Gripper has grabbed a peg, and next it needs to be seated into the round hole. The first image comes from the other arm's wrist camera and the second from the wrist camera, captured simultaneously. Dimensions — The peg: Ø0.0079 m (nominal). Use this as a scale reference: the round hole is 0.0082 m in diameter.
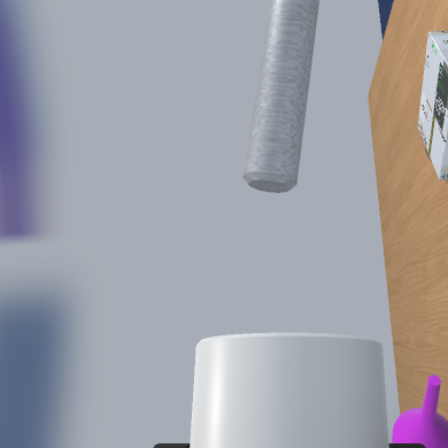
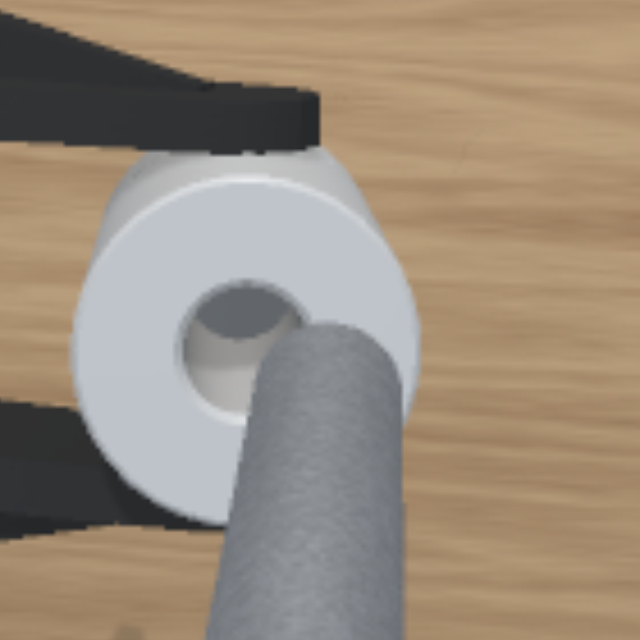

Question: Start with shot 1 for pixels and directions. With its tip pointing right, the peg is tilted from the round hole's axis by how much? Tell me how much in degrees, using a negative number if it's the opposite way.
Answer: -7

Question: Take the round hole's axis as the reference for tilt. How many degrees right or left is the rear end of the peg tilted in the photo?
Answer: 7° right.

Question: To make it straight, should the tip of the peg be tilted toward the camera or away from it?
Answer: The tip should be tilted 5° toward the camera.

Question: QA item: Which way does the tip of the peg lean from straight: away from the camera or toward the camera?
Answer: The tip leans 5° away from the camera.

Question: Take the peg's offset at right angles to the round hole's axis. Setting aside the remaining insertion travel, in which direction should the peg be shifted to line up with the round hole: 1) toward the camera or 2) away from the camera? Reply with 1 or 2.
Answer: 1

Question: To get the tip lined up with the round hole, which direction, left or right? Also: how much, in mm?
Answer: 2.9 mm right

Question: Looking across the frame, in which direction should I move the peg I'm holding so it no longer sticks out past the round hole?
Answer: To the right.
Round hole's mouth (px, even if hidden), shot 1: (289, 342)
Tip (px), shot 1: (269, 186)
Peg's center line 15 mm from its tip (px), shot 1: (282, 93)
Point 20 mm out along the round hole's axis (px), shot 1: (289, 190)
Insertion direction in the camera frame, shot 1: [0.00, 0.93, -0.38]
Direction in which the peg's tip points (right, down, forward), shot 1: [-0.12, 0.95, -0.29]
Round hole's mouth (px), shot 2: (246, 352)
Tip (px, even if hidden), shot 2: (328, 389)
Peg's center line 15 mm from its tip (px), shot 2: (317, 503)
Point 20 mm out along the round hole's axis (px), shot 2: (255, 433)
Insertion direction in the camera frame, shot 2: [-0.04, 0.02, 1.00]
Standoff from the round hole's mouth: 22.1 mm
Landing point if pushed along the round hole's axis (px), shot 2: (307, 307)
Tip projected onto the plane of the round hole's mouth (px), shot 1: (266, 345)

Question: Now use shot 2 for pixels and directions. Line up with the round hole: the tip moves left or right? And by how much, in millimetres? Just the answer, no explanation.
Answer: 3.9 mm left

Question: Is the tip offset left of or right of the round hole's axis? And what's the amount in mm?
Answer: 3.9 mm right

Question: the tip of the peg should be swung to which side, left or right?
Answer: left

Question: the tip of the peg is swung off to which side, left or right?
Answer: right
